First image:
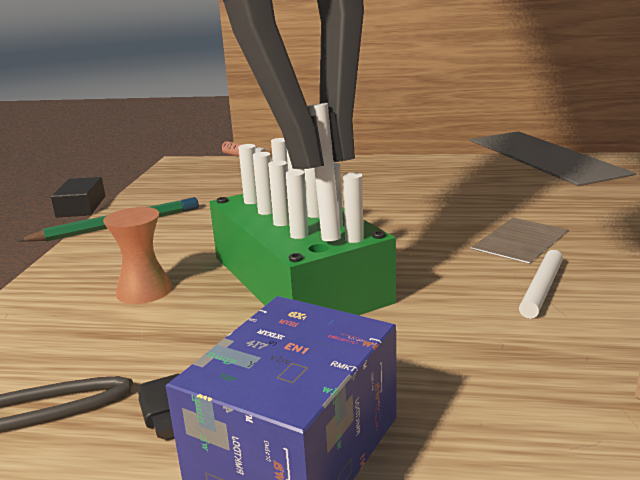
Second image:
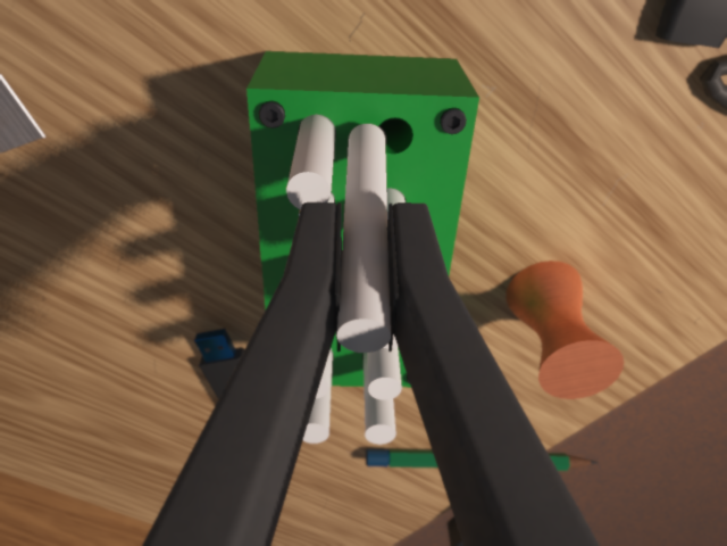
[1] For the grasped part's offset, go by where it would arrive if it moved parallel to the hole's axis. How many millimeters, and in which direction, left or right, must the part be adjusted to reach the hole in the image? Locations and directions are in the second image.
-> 6.5 mm, right
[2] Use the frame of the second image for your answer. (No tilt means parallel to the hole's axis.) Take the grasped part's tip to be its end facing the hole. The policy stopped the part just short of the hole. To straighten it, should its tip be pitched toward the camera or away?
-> Its tip should be pitched away from the camera.
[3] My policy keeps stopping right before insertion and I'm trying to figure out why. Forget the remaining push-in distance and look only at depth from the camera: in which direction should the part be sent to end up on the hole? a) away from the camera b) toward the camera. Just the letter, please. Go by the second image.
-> a
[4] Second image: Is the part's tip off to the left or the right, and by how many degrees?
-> The right, 3°
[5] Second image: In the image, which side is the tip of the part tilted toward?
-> Right
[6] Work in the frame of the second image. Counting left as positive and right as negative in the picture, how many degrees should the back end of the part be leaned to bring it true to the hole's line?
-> -3°
